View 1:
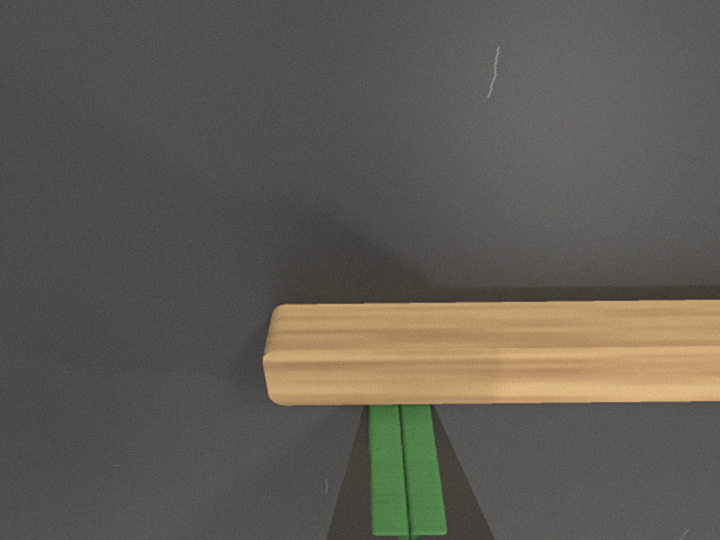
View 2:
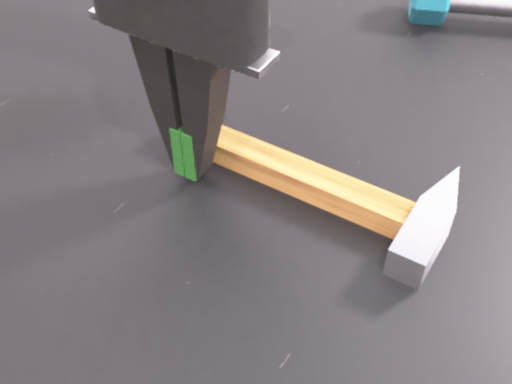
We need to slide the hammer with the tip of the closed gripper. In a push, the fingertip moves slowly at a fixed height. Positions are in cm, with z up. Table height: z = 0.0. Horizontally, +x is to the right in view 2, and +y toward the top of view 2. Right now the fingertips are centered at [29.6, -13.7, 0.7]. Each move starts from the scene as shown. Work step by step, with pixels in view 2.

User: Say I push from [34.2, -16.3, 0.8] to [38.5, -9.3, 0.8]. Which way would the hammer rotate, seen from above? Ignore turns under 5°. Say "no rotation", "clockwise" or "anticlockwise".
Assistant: Center of mass: [407, 223]
Path: [262, 196] to [322, 126]
Looking along the push, its line passes 8.8 cm left of the center of mass.
Pushing on the left turns it clockwise.
Answer: clockwise

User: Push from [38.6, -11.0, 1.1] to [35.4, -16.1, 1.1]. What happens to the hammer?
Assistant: Center of mass: [407, 223]
Path: [325, 137] to [282, 190]
Looking along the push, its line passes 7.8 cm right of the center of mass.
Pushing on the right turns it counterclockwise.
Answer: It slides, and turns counterclockwise by about 25° (seen from above).

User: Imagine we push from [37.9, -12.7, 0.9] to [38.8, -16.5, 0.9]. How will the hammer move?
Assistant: Center of mass: [407, 223]
Path: [317, 157] to [335, 196]
Looking along the push, its line passes 3.4 cm right of the center of mass.
Pushing on the right turns it counterclockwise.
Answer: It slides, and turns counterclockwise by about 25° (seen from above).
